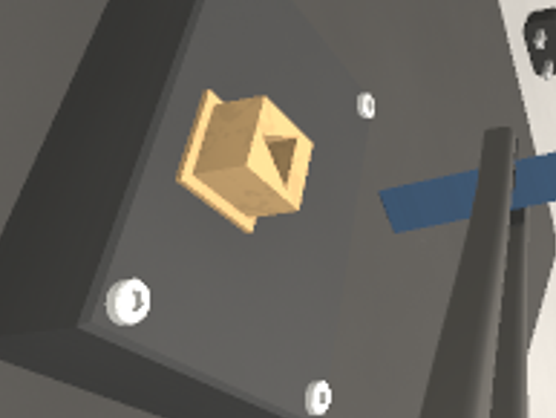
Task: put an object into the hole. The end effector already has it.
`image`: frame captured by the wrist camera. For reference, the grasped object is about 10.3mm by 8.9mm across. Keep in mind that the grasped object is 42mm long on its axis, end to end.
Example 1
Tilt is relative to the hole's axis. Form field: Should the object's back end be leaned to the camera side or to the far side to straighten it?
The back end should be leaned 5° to the far side.

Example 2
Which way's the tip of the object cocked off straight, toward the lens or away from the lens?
Away

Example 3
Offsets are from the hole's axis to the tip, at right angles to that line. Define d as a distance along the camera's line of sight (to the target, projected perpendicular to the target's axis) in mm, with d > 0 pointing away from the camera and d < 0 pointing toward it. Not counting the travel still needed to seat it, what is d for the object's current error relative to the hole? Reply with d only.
29

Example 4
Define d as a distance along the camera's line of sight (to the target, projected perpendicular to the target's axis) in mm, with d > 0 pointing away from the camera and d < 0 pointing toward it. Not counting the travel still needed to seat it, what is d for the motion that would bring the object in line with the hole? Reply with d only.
-29

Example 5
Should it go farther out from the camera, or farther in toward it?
Farther in toward the camera, 29 mm.

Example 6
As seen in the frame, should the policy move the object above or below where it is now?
Above

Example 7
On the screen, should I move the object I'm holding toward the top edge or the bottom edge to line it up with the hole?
top

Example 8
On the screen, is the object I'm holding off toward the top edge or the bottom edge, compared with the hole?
bottom

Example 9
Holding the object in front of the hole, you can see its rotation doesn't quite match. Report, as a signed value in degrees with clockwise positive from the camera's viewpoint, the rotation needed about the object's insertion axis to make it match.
-8 degrees

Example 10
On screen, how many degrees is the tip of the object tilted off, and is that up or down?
3°, down

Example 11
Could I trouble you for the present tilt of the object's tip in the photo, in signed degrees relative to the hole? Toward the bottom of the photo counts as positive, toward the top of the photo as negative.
+3°

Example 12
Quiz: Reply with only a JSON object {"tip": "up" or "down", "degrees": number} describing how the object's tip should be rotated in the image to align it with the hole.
{"tip": "up", "degrees": 3}
